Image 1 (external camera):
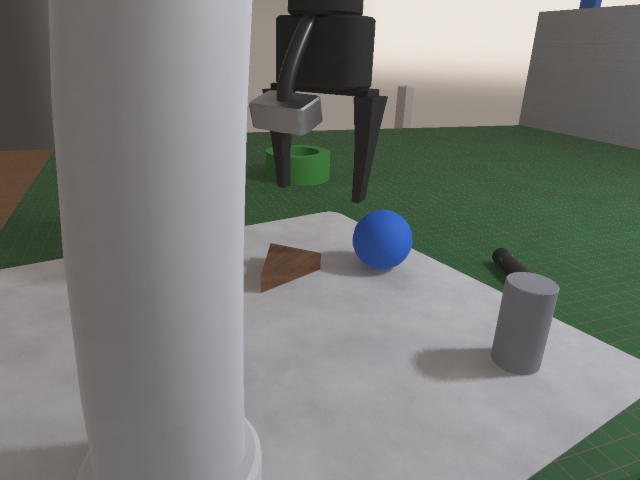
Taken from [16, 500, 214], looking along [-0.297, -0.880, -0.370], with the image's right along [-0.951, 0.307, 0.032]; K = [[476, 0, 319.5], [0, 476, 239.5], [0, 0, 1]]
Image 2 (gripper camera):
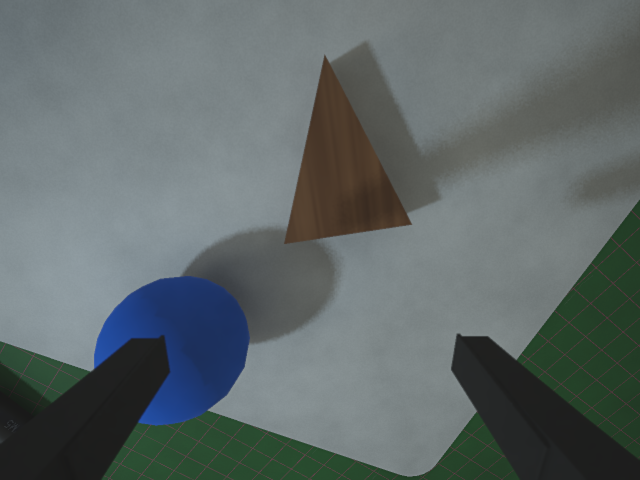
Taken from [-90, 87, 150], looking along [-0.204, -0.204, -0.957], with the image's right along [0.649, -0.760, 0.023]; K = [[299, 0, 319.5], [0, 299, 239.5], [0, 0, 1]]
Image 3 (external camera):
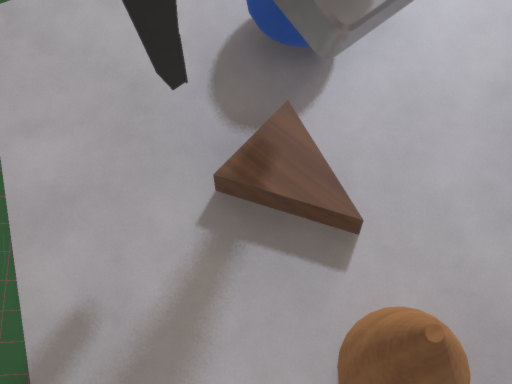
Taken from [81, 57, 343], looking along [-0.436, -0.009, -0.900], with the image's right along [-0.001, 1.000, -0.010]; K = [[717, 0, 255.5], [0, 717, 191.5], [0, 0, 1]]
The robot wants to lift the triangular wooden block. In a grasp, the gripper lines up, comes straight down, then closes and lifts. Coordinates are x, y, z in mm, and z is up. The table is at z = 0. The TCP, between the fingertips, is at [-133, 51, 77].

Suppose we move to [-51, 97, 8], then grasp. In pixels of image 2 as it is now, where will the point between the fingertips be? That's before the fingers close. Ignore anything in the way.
[354, 60]

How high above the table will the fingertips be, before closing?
8 mm

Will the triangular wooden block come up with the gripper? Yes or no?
Yes

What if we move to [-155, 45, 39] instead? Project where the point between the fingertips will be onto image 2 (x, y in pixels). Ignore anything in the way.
[290, 336]

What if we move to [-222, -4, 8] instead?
[287, 424]

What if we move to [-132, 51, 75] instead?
[315, 344]

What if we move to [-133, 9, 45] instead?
[389, 357]
